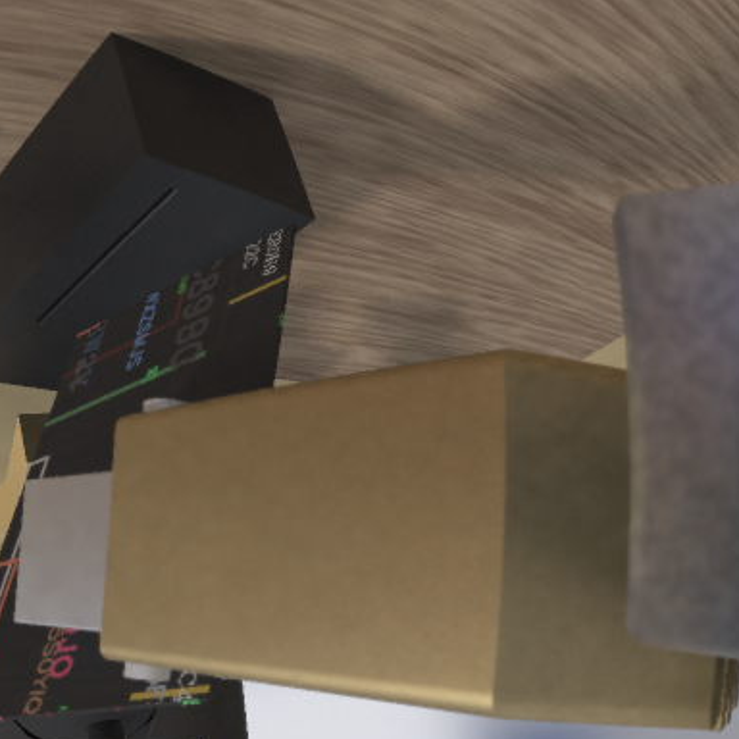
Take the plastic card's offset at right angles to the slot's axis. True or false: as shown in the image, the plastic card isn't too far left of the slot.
True
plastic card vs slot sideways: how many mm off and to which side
14.5 mm, right
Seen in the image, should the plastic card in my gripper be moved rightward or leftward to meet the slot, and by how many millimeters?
Leftward, 14.5 mm
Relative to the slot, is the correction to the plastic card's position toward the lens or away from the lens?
Away from the lens
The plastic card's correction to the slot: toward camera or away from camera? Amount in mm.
Away from camera, 17.5 mm.
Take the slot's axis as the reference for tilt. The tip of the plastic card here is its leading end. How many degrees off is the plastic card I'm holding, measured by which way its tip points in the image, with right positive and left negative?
19°
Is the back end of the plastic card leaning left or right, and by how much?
Left, 19°
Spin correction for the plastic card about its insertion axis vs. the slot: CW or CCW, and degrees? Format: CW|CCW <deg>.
CCW 12
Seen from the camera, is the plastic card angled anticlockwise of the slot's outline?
No
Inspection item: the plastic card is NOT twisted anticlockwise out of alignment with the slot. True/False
True
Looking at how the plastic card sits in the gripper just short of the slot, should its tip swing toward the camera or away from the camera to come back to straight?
Its tip should swing 18° toward the camera.
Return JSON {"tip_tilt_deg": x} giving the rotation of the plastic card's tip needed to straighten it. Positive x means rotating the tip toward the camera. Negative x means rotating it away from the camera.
{"tip_tilt_deg": 18}
